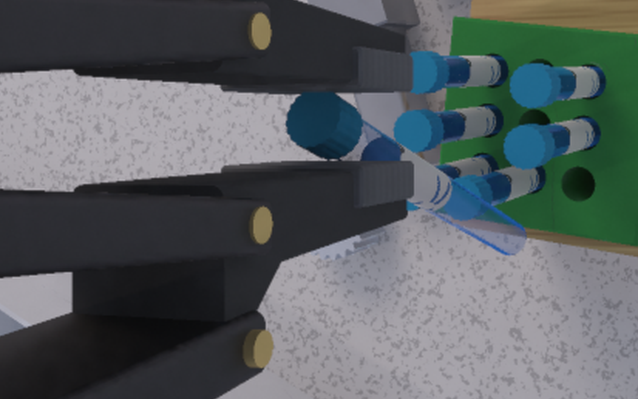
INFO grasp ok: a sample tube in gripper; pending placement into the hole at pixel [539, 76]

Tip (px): (511, 239)
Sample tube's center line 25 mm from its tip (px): (472, 215)
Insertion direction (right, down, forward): [0.35, -0.04, 0.94]
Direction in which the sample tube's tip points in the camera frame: [0.37, 0.33, 0.87]
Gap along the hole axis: 46 mm
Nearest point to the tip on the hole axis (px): (481, 78)
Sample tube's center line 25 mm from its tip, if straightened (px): (473, 257)
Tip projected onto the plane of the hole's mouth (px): (566, 212)

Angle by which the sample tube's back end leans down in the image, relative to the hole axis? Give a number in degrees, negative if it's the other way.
-22

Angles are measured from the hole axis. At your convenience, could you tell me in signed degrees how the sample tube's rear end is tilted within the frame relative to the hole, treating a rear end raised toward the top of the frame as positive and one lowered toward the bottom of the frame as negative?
+22°
